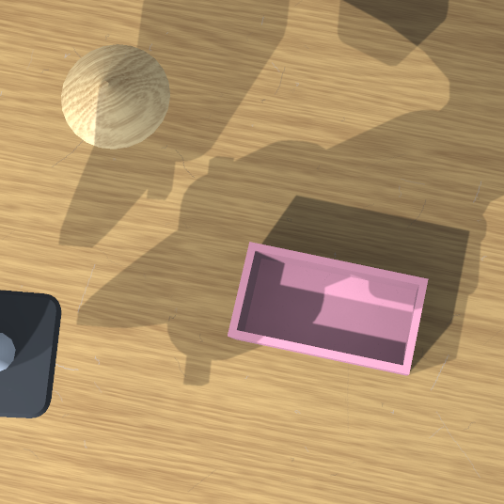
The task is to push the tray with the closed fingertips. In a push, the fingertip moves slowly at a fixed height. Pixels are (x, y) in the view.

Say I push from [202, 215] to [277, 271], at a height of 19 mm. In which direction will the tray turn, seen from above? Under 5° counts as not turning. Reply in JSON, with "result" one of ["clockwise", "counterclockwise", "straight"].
{"result": "straight"}

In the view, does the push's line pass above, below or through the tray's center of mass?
Through it

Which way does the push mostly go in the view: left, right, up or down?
right
